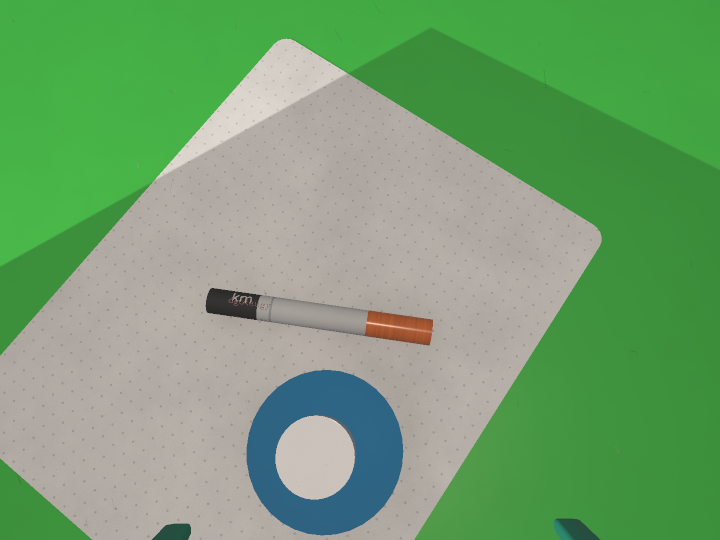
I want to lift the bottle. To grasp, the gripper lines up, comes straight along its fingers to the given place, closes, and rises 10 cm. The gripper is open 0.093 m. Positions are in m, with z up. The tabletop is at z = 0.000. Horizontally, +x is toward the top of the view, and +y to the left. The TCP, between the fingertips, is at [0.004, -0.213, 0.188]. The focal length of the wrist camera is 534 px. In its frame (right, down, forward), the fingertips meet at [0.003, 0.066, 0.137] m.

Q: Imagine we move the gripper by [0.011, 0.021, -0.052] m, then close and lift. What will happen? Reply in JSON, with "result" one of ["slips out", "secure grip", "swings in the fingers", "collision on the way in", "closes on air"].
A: {"result": "secure grip"}

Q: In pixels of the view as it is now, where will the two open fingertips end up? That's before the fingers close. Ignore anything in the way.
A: [182, 466] and [443, 462]

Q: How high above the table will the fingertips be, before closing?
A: 0.136 m
